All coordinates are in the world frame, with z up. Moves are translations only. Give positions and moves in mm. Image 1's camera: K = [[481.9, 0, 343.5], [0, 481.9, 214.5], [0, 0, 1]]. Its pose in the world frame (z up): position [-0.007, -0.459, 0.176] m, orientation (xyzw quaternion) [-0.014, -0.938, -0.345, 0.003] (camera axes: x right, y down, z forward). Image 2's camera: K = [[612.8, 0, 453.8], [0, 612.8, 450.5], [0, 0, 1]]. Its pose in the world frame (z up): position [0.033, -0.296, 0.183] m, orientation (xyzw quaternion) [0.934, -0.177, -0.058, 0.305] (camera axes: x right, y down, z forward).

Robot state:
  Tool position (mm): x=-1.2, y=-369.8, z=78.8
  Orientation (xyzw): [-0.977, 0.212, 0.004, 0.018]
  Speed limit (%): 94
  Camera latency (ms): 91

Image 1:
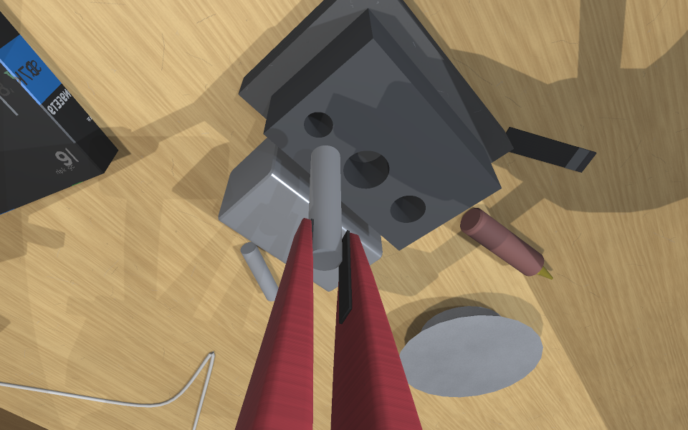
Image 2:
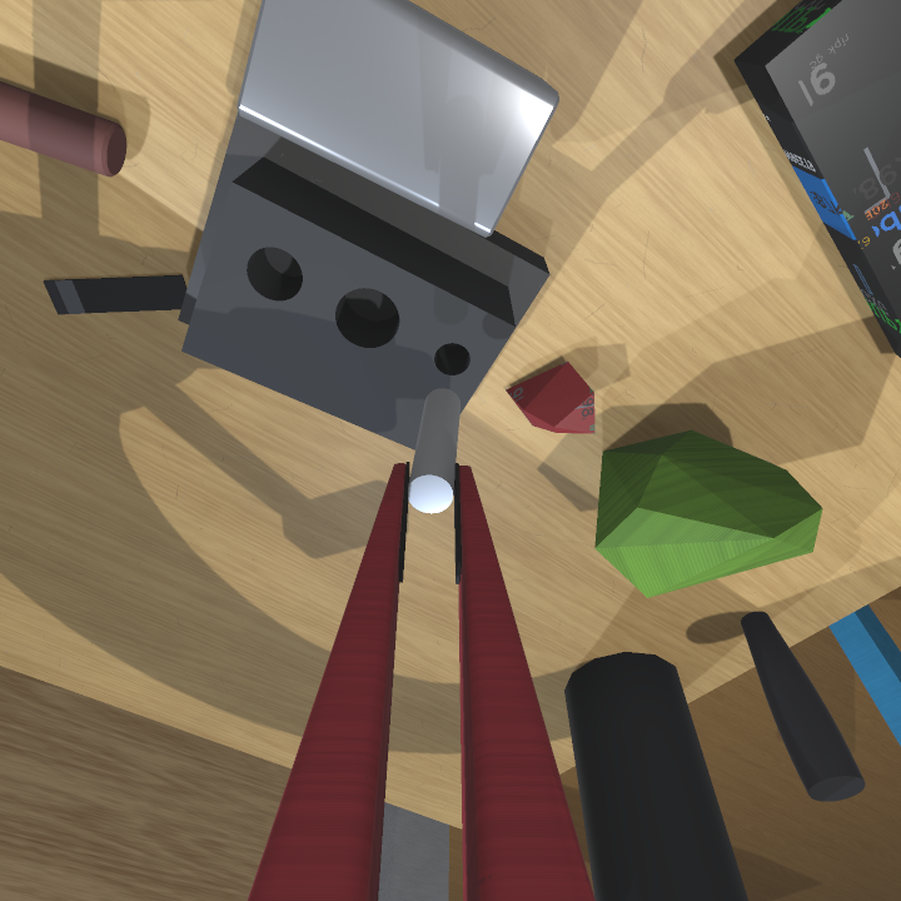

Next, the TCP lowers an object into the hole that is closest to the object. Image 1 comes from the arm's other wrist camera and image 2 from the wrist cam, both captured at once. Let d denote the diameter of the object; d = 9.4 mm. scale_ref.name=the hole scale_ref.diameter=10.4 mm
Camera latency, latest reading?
91 ms
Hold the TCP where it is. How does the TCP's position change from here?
x=0.0, y=0.0, z=0.0
